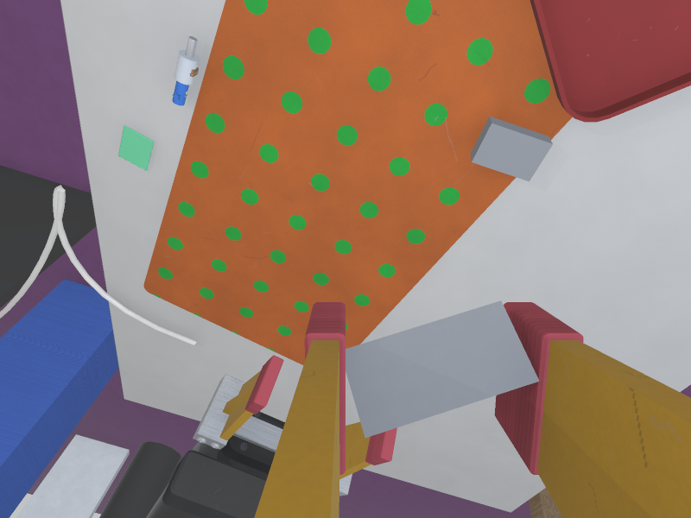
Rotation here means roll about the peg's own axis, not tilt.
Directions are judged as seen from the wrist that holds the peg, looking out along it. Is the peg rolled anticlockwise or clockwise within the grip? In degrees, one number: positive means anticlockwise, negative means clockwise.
16.6
